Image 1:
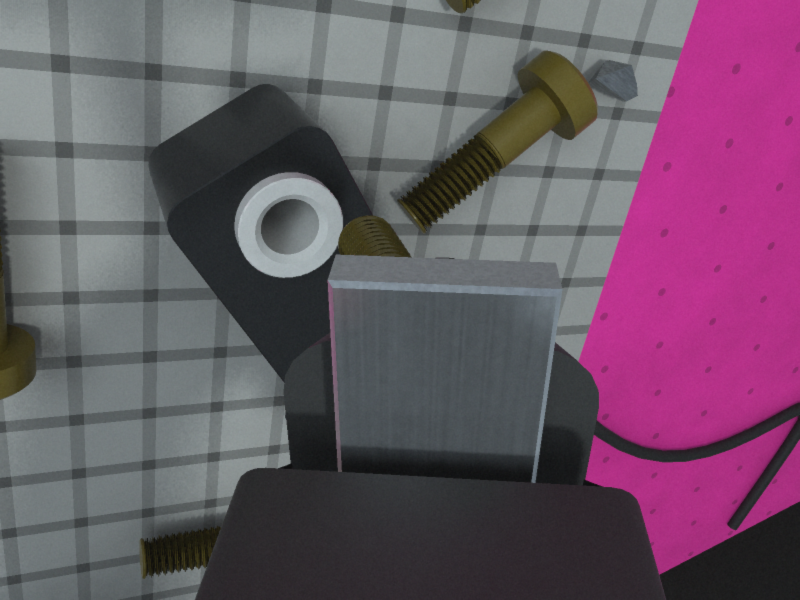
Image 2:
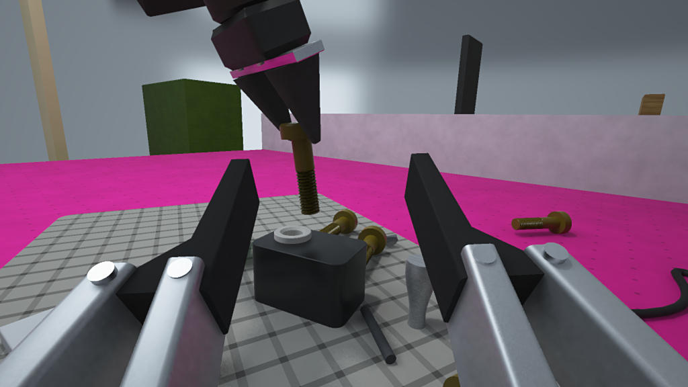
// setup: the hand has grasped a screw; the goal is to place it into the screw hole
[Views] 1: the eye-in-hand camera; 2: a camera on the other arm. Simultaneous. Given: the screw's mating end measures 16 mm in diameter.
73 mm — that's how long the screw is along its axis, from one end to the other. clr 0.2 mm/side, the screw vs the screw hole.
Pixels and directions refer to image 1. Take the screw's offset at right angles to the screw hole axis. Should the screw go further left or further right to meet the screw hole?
left
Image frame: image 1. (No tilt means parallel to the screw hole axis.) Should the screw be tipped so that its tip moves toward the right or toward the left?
Its tip should move toward the left.
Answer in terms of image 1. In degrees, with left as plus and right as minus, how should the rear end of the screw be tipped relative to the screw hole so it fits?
-7.1°
